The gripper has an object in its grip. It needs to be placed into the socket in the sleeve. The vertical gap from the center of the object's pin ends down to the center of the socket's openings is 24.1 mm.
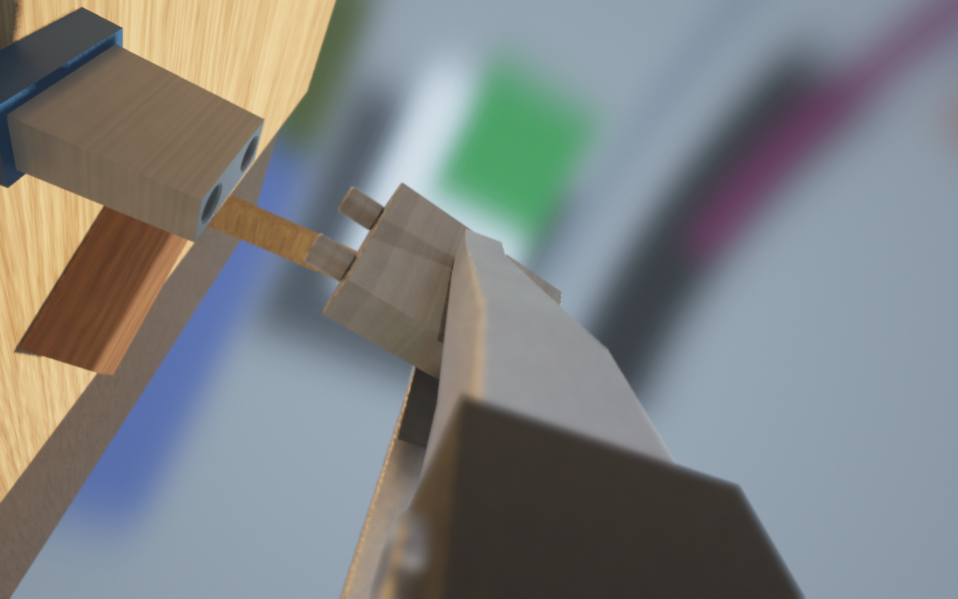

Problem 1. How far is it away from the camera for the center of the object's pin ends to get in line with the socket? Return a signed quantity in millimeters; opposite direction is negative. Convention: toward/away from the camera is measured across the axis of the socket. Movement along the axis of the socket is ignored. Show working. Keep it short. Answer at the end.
Tip at (328, 220), socket at (231, 177)
Gap along the axis ≈ 24.1 mm
Pushed straight in, it lands at (232, 176)
Its miss has a component of 0.1 px toward the camera
Scale that way ≈ 0.91 px/mm
Offset = 0.1 / 0.91 = 0.1 mm
So: 0.1

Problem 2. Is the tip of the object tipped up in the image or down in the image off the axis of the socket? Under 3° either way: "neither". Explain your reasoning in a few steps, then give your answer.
Tip at (328, 220)
30 mm back along its center line: (427, 282)
If it were straight, that would be at (434, 269)
The difference has a component of 15.4 px down in the image
At about 3.67 px/mm, that's 15.4 / 3.67 = 4.2 mm
Its back end leans asin(4.2 / 30) = 8° that way, so its tip points up in the image
So: up

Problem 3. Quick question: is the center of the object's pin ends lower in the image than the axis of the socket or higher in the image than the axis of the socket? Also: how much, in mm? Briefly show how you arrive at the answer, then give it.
Tip at (328, 220), socket at (231, 177)
Gap along the axis ≈ 24.1 mm
Pushed straight in, it lands at (232, 176)
Its miss has a component of 1.2 px up in the image
Scale that way ≈ 4.19 px/mm
Offset = 1.2 / 4.19 = 0.3 mm
So: higher, 0.3 mm

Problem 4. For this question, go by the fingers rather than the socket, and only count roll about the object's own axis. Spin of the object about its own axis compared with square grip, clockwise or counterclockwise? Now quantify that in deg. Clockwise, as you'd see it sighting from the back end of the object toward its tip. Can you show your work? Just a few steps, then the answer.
Across its tip, its midline runs from (323, 229) to (334, 211)
Square in the fingers, that would run from (321, 232) to (336, 208)
So it's rolled about 22° counterclockwise
So: counterclockwise, 22°

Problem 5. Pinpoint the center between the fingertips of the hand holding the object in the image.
(455, 306)

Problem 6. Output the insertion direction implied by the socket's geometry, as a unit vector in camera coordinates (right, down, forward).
[-0.87, -0.39, -0.31]

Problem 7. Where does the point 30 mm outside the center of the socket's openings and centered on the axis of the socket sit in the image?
(350, 231)
